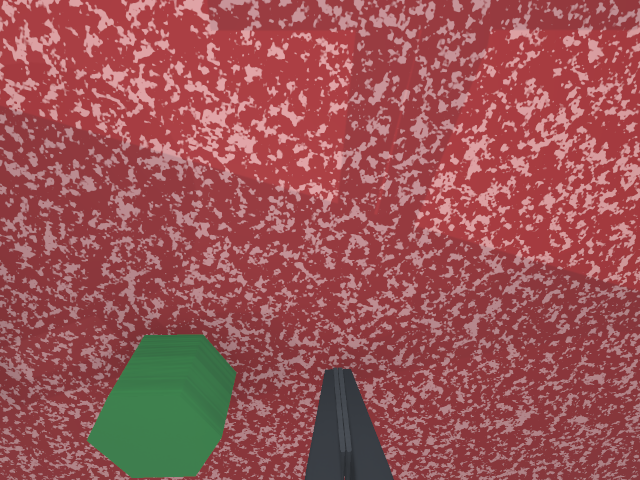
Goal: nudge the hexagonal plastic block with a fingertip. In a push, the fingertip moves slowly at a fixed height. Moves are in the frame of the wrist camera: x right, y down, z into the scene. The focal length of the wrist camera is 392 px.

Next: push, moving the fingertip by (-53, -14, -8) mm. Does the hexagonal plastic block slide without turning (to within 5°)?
No.
